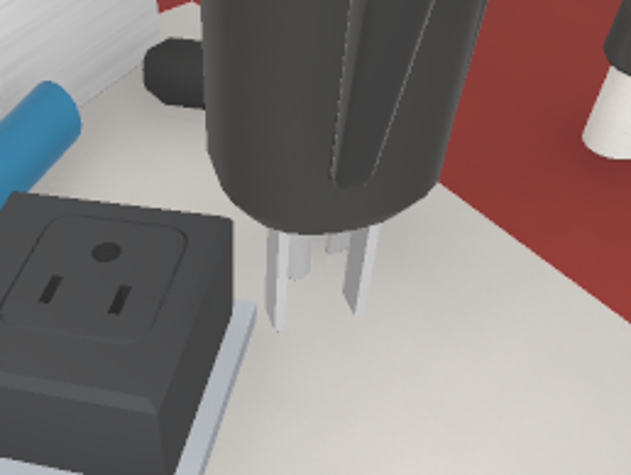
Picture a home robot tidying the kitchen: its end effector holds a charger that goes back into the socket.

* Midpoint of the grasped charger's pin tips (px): (304, 293)
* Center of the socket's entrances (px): (95, 274)
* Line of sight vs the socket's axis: 53.7°
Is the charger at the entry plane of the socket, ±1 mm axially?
Yes
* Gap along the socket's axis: 1 mm
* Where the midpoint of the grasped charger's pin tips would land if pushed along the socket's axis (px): (304, 297)
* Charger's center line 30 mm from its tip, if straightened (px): (331, 80)
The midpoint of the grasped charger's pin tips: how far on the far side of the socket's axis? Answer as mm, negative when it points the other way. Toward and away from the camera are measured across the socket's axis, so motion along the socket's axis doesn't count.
-10
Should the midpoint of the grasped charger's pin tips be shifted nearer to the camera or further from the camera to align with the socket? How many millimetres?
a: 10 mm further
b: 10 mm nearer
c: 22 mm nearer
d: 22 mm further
a
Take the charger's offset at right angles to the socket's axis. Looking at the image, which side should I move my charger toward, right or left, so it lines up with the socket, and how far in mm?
Left, 35 mm
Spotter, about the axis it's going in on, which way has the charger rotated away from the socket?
Counterclockwise
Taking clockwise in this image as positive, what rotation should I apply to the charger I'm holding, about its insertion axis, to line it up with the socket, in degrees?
+26.3°
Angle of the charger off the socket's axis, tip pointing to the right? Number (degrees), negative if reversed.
1.0
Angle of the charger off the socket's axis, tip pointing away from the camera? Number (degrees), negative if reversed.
-4.7
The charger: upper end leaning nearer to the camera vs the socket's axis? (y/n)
No
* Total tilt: 4.8°
